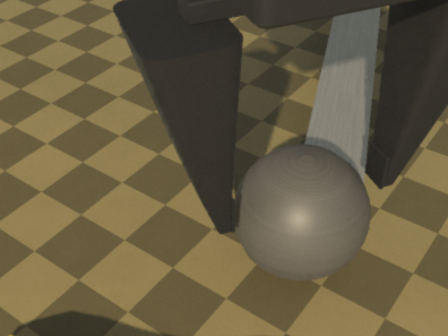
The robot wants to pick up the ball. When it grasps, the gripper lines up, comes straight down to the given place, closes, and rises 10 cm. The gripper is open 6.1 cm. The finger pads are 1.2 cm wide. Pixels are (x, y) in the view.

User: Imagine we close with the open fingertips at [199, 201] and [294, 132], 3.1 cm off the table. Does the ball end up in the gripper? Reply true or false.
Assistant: false
